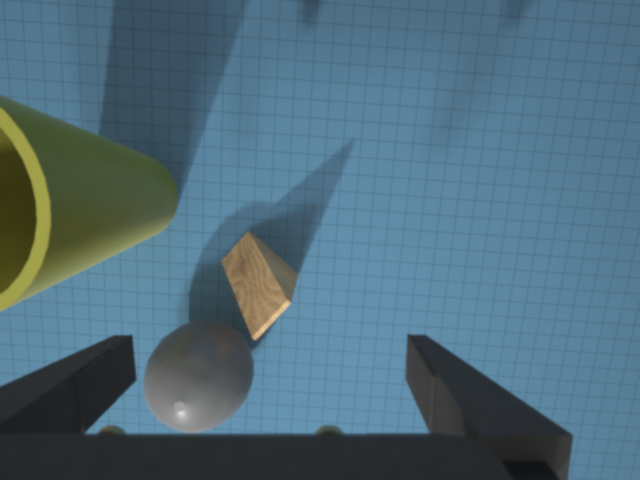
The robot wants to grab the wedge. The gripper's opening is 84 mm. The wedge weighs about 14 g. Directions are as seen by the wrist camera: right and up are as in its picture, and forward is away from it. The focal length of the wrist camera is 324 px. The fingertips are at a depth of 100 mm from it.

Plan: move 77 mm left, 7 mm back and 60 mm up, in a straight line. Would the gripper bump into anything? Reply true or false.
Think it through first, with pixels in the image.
Path of the gripper's tip: (270, 357) to (0, 156)
Height above the table: 86 mm to 84 mm
After 22 mm, a finger hits the cup at (7, 303).
Answer: true
